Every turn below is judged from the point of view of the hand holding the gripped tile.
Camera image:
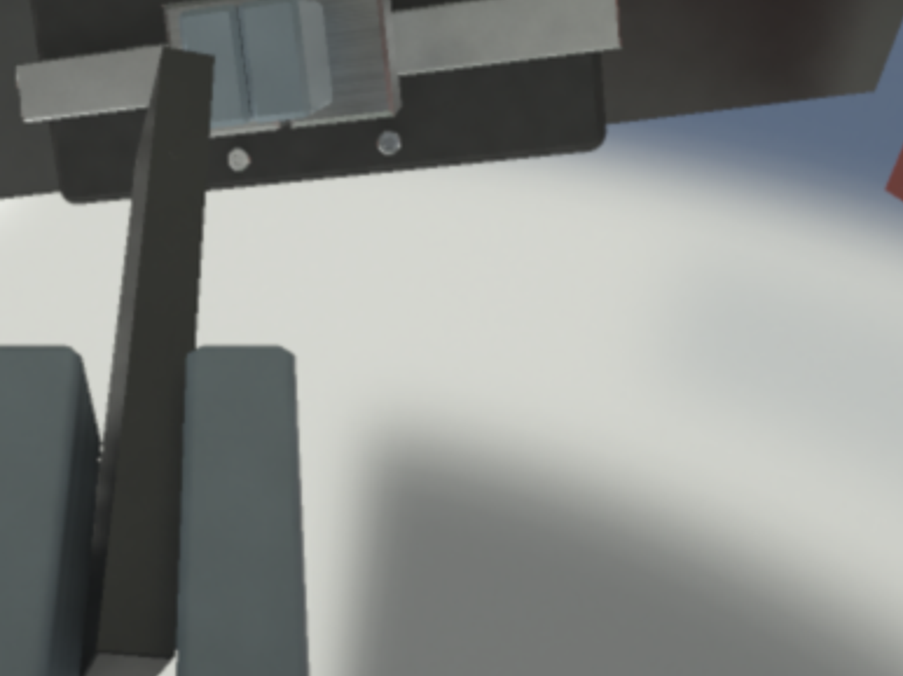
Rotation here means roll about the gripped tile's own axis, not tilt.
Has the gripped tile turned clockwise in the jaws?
Yes
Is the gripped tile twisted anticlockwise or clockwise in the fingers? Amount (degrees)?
Clockwise, 13°
